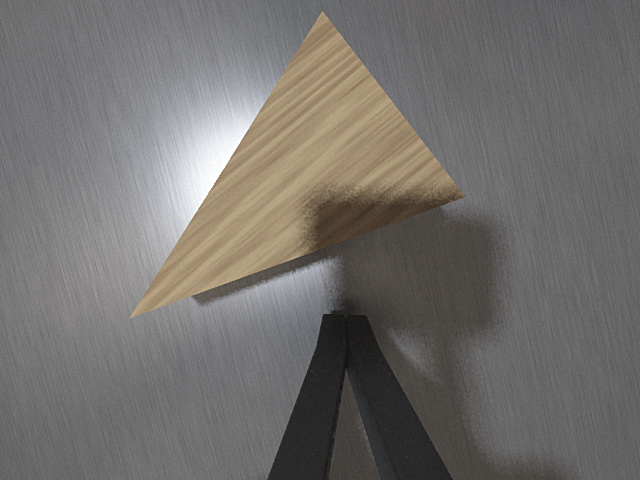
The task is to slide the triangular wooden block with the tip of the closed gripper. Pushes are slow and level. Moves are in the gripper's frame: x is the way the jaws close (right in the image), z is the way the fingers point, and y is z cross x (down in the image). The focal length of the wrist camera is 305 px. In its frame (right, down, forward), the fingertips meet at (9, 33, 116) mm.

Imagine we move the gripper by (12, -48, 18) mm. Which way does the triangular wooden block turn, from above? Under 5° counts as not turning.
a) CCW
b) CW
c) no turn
a

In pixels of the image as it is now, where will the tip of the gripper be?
(381, 192)

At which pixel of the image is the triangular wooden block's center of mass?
(307, 186)
